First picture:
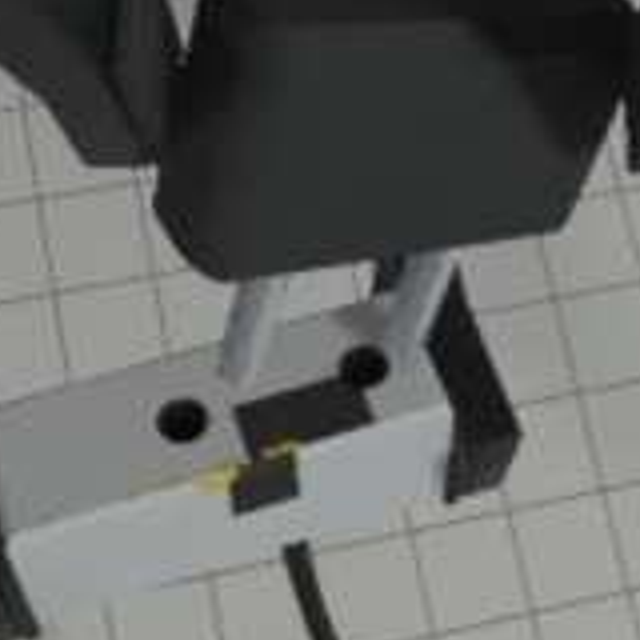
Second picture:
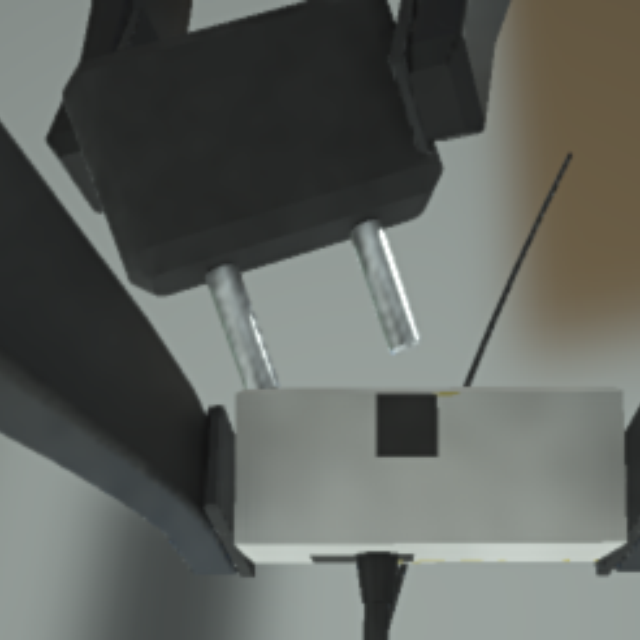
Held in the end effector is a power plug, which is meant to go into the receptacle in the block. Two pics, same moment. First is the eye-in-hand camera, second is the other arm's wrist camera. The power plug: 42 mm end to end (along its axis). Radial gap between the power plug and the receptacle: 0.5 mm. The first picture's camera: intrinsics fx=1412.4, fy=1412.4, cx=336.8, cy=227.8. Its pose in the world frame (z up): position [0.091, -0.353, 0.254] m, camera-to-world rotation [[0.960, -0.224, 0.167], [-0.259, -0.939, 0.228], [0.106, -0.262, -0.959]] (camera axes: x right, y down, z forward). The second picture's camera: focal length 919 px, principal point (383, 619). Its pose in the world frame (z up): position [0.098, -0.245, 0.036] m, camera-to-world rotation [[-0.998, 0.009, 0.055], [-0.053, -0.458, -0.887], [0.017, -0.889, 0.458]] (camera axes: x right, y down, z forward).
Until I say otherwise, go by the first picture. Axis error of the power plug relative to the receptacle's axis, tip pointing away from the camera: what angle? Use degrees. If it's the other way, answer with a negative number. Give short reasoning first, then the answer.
Tip at (321, 357)
30 mm back along its center line: (406, 106)
If it were straight, that would be at (316, 159)
The difference has a component of 64.9 px away from the camera
At about 8.98 px/mm, that's 64.9 / 8.98 = 7.2 mm
Its tail end leans asin(7.2 / 30) = 14° that way, so its tip points toward the camera
=> -14

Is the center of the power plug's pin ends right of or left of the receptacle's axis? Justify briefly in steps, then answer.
Tip at (321, 357), receptacle at (274, 393)
Gap along the axis ≈ 4.4 mm
Pushed straight in, it lands at (322, 381)
Its miss has a component of 48.0 px right
Scale that way ≈ 9.94 px/mm
Offset = 48.0 / 9.94 = 4.8 mm
=> Right

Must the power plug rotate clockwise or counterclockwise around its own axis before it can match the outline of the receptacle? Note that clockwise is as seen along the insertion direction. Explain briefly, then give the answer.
Across its tip, its midline runs from (216, 377) to (417, 339)
Matched to the receptacle, that would run from (210, 365) to (424, 350)
So it's rolled about 8° counterclockwise
=> Clockwise

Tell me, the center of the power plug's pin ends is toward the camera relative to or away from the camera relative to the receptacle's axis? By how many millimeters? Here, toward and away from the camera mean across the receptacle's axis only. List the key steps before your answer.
The first picture: tip at (321, 357), receptacle at (274, 393)
The second picture: tip at (337, 373), receptacle at (376, 407)
Let g be the gap along the axis, d the offset away from the first picture's camera, and s the offset to the right in the first picture
s ≈ 4.8 mm
In the first picture it looks 3.1 mm out along the axis: 0.52 g + 0.86 d - 0.03 s = 3.1
In the second picture it looks 4.2 mm out along the axis: 0.96 g + 0.28 d - 0.08 s = 4.2
Solving: g = 4.5 mm, d = 1.1 mm
=> Away, 1.1 mm

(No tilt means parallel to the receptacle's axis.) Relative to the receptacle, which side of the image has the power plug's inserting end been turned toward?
Left

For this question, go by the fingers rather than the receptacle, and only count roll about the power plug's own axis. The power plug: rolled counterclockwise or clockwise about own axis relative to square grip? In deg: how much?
Counterclockwise, 29 deg
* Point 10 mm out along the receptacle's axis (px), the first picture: (270, 338)
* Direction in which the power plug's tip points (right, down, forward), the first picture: [-0.25, 0.77, 0.58]
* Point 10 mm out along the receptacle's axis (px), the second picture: (376, 329)
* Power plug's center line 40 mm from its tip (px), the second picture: (227, 57)
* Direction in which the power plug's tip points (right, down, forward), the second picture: [0.33, 0.94, 0.09]
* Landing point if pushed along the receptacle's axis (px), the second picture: (337, 407)

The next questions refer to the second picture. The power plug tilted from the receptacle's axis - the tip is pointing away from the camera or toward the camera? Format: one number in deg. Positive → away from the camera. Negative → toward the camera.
9

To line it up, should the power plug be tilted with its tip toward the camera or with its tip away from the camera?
Tilt it 9° with its tip toward the camera.

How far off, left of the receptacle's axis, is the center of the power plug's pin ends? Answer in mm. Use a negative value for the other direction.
4.9

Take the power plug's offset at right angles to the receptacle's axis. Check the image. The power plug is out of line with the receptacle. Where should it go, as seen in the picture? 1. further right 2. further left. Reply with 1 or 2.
1
